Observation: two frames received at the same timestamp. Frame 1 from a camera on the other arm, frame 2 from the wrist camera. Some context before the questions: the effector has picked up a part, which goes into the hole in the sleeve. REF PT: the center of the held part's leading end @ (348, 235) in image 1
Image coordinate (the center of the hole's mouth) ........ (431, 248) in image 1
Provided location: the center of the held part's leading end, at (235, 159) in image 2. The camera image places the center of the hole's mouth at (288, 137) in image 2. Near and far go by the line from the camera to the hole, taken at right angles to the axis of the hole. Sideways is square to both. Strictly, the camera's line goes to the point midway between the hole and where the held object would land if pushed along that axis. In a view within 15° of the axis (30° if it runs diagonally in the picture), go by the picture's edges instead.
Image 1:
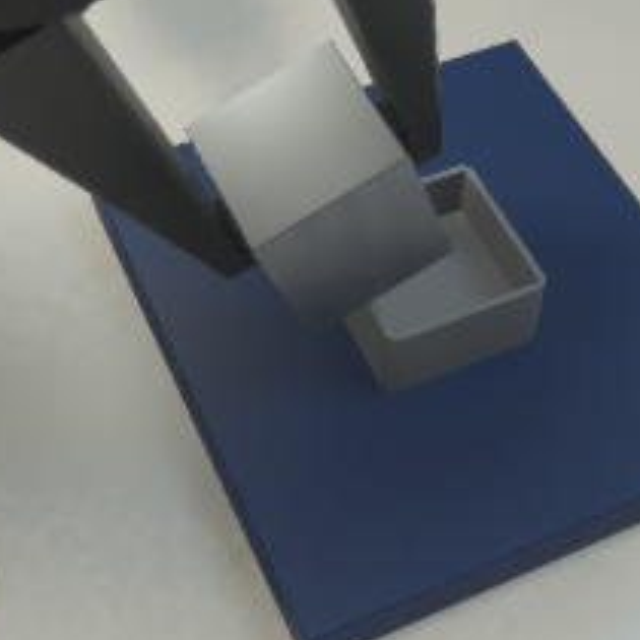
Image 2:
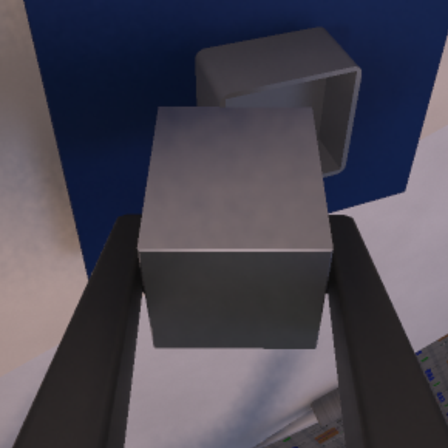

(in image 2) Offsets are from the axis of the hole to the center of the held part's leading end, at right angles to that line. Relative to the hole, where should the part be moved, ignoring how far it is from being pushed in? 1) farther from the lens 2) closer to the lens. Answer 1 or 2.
1
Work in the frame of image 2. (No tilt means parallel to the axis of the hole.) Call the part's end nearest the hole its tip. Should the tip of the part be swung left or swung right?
It should be swung left.
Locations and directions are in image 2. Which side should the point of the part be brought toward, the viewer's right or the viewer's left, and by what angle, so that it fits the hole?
The viewer's left, 19°
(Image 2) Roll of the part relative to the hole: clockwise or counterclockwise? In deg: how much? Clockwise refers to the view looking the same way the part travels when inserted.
Counterclockwise, 1°
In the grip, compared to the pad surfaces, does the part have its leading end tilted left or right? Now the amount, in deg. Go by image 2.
0°
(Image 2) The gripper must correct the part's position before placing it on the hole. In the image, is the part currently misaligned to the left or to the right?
To the left
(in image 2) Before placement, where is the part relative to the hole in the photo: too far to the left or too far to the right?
It's too far to the left.
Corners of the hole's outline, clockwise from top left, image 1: (325, 217), (465, 169), (540, 281), (394, 335)
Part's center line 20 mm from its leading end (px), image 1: (322, 192)
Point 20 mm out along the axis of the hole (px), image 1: (437, 193)
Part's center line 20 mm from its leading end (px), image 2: (235, 222)
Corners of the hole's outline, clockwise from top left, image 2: (225, 99), (357, 70), (340, 169), (225, 199)
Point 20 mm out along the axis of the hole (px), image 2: (320, 187)
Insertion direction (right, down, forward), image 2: [-0.34, -0.58, 0.74]
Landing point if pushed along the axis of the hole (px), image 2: (224, 138)
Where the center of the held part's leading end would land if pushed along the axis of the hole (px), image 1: (347, 258)
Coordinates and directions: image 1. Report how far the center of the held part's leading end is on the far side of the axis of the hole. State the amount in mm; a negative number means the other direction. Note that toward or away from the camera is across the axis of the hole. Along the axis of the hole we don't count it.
-5
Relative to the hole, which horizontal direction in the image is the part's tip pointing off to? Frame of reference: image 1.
Right
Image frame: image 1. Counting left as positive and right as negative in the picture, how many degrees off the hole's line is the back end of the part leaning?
17°
